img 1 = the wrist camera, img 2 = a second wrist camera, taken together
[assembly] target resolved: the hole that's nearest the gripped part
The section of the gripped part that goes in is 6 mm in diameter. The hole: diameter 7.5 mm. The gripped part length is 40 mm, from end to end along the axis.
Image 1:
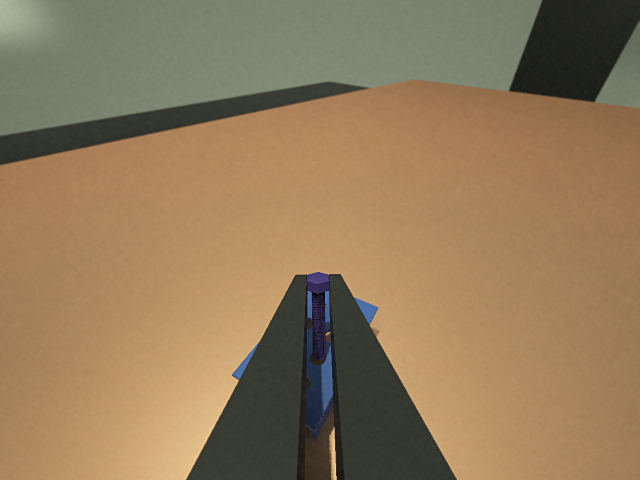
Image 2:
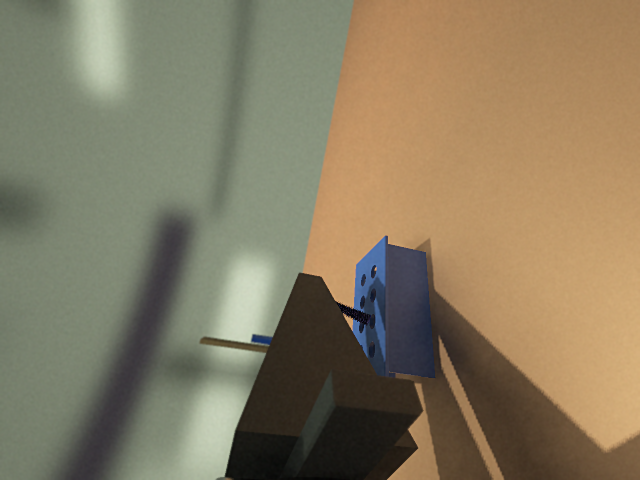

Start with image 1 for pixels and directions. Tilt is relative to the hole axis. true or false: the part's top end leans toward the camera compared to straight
false

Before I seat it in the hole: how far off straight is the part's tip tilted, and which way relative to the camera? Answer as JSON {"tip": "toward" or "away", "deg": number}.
{"tip": "toward", "deg": 20}
